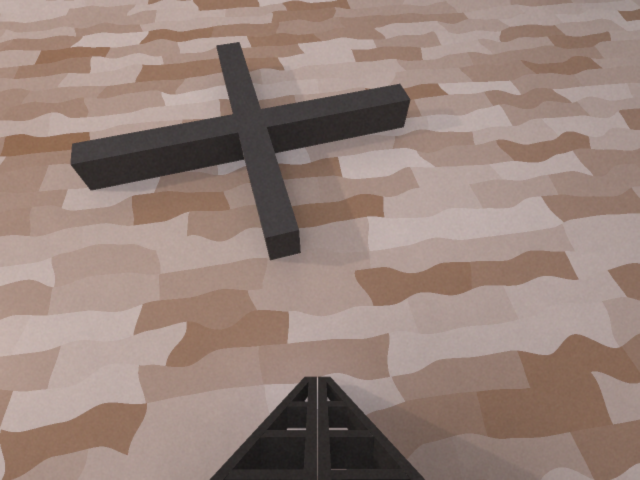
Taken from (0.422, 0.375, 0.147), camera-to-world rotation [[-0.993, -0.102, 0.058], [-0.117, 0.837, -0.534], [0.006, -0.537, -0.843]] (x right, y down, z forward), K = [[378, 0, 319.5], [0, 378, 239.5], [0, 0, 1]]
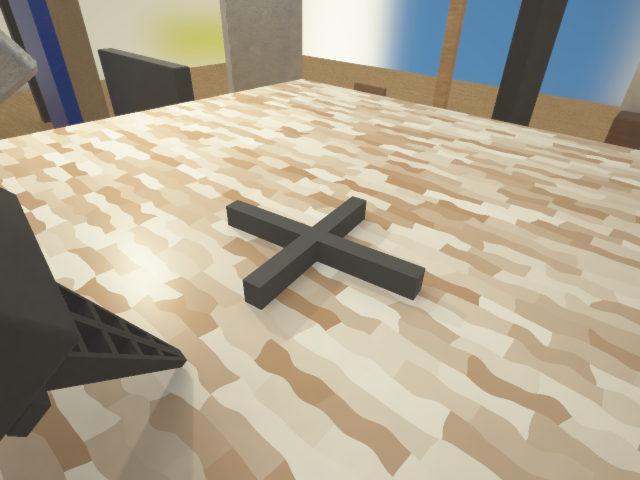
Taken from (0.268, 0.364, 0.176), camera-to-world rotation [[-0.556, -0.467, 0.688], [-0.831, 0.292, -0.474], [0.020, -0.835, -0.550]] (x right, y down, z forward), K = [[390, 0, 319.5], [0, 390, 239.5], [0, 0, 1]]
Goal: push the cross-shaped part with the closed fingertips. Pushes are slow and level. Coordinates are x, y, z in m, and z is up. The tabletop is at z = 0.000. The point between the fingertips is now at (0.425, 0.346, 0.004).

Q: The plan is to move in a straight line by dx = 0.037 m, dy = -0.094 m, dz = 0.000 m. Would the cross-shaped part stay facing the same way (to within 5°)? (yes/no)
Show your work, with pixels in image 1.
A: The push goes from (317, 382) to (266, 178).
In image 1, it goes mostly up.
The center of mass is at (252, 134). Projected to the push's height, it's at (253, 141).
The push's line passes through the center of mass.
Pushing up, through the center of mass, slides it with almost no turn.
Answer: yes

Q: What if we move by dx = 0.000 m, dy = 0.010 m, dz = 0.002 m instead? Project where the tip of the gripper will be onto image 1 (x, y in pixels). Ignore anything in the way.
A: (313, 411)

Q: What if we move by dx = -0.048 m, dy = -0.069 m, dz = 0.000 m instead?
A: (442, 237)

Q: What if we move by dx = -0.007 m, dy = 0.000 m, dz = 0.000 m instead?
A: (337, 385)

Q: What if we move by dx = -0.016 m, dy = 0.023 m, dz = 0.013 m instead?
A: (362, 460)
